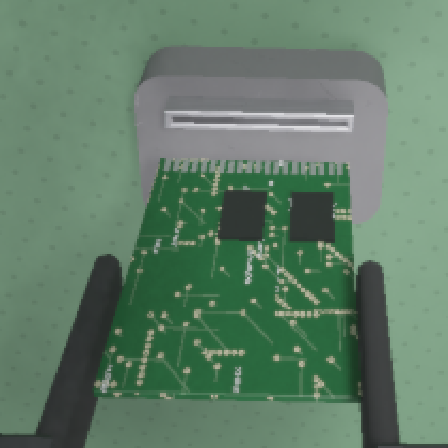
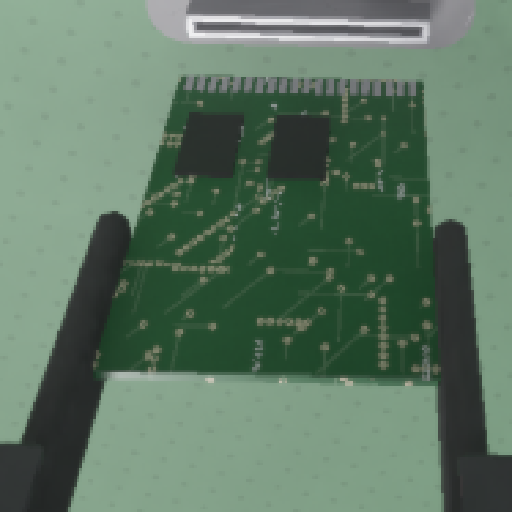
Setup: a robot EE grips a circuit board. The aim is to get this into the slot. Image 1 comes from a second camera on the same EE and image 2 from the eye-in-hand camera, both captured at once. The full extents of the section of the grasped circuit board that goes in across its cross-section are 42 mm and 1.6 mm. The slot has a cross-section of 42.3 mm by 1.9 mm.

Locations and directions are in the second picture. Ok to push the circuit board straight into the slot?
Yes. It's lined up and straight, so slide it straight in.
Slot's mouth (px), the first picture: [259, 122]
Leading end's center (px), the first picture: [254, 162]
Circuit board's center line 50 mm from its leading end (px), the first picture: [228, 390]
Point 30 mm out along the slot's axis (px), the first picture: [247, 222]
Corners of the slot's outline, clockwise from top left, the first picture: [171, 117], [347, 121], [346, 128], [172, 123]
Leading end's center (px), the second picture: [302, 80]
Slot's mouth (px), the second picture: [308, 30]
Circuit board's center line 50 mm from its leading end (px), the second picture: [267, 370]
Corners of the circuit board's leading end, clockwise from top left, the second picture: [181, 73], [422, 79], [421, 87], [182, 81]
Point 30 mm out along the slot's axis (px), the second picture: [292, 155]
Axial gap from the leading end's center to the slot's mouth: 13 mm
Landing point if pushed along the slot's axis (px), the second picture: [308, 30]
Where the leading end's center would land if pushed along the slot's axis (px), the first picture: [259, 122]
